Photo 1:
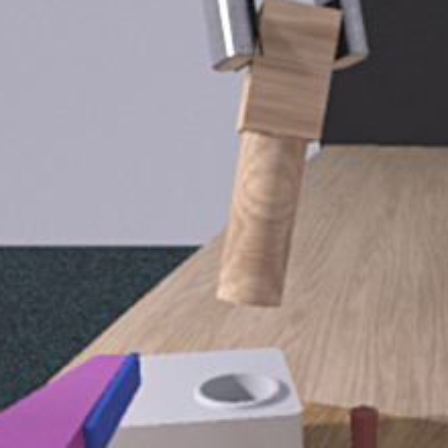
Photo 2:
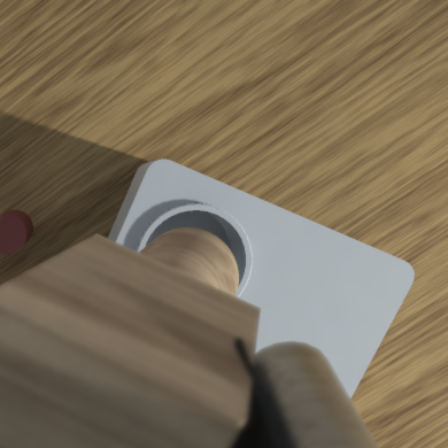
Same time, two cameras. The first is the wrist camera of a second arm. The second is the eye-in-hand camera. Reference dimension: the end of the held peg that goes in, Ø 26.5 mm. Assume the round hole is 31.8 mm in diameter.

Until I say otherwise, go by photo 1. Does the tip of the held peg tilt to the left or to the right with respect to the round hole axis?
Left
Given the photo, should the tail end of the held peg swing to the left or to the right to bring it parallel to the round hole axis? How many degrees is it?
Left, 11°
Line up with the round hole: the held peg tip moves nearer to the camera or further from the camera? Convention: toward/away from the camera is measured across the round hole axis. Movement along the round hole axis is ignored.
Nearer
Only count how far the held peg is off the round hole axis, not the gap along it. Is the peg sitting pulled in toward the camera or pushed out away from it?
Pushed out away from the camera, 3 mm.
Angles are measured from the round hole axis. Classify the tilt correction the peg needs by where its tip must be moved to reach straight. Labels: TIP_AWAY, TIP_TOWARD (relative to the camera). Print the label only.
TIP_AWAY
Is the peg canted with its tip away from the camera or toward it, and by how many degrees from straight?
Tip toward the camera, 9°
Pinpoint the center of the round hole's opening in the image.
(237, 387)
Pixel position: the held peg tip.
(248, 300)
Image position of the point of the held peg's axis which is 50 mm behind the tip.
(268, 179)
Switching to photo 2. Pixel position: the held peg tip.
(186, 278)
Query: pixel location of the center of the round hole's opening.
(193, 262)
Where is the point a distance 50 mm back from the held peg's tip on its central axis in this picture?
(157, 323)
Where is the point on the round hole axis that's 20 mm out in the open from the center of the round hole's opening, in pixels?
(203, 270)
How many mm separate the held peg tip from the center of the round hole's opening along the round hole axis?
37 mm
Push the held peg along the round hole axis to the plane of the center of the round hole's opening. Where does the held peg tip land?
(171, 262)
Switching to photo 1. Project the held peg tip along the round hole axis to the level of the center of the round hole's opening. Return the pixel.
(251, 384)
